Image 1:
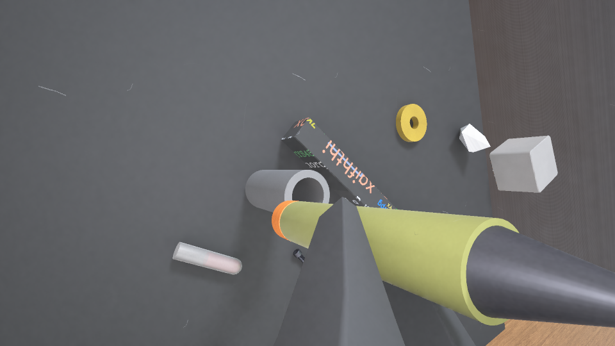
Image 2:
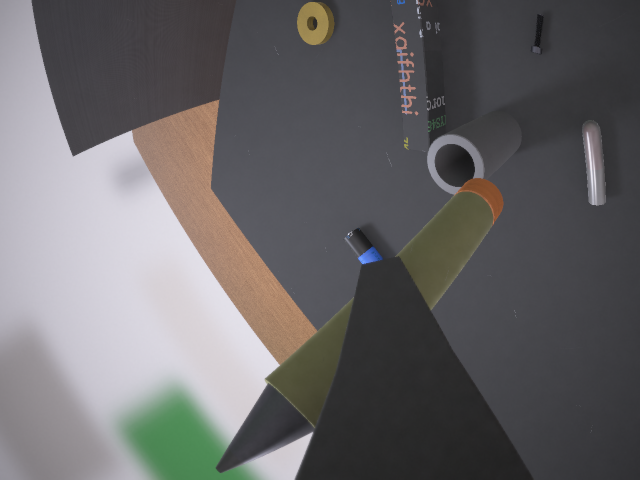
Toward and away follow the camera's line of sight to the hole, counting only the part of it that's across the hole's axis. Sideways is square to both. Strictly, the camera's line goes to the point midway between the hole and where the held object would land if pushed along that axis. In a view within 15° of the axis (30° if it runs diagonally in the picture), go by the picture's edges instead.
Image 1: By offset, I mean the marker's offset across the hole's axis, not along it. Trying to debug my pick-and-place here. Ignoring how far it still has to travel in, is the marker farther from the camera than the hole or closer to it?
Closer
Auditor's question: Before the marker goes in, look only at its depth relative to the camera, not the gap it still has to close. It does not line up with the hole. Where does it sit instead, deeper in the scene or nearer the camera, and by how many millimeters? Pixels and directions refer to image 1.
Nearer the camera, 13.5 mm
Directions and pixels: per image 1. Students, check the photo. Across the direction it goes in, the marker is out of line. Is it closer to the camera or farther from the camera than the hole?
Closer
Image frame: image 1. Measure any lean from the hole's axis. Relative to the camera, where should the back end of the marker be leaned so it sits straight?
Away from the camera
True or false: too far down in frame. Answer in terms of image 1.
True
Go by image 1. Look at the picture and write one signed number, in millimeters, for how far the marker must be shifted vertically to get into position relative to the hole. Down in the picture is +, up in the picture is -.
-13.8 mm
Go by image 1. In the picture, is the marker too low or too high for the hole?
It's too low in the picture.
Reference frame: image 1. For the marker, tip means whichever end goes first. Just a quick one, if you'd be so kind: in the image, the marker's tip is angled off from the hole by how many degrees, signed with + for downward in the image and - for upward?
+2°
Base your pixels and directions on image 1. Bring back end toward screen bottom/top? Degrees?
Toward screen bottom, 2°
